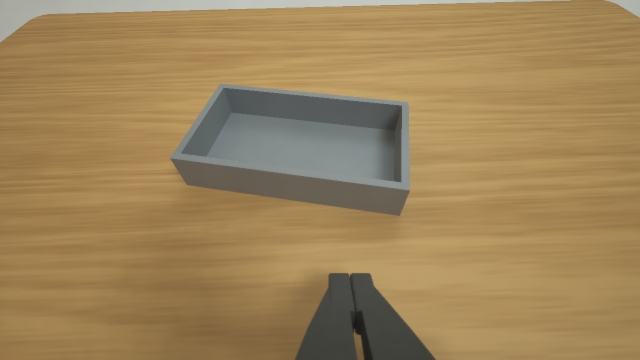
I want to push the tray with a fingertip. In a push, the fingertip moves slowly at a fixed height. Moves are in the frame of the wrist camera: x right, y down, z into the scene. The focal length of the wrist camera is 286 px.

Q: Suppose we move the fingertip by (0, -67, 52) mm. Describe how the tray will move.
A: It slides, and turns counterclockwise by about 25° (seen from above).

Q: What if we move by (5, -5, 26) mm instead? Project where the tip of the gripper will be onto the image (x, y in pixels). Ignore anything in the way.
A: (355, 253)

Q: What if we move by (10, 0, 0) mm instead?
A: (375, 283)

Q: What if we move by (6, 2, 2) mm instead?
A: (364, 286)

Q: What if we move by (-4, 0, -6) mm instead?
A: (340, 290)
